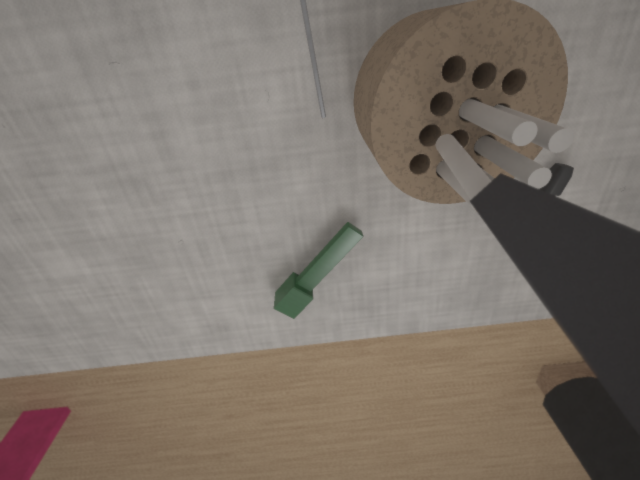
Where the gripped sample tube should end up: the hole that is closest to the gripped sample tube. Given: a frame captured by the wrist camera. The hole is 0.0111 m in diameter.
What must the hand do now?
Tilt the gripped sample tube's back end 3.8° right and 5.5° up in the image, pivoting on its tip. Shift the gripped sample tube 3.5 mm left. Then push it straight in.
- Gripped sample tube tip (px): [444, 142]
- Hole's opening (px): [430, 135]
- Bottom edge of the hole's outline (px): [428, 146]
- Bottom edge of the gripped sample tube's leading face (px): [442, 150]
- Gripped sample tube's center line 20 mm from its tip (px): [458, 160]
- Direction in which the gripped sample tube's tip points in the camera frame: [0.03, -0.61, 0.79]
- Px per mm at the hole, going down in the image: 2.0
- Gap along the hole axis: 10.5 mm
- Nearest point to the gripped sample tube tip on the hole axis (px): [437, 141]
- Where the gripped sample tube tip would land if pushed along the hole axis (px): [437, 136]
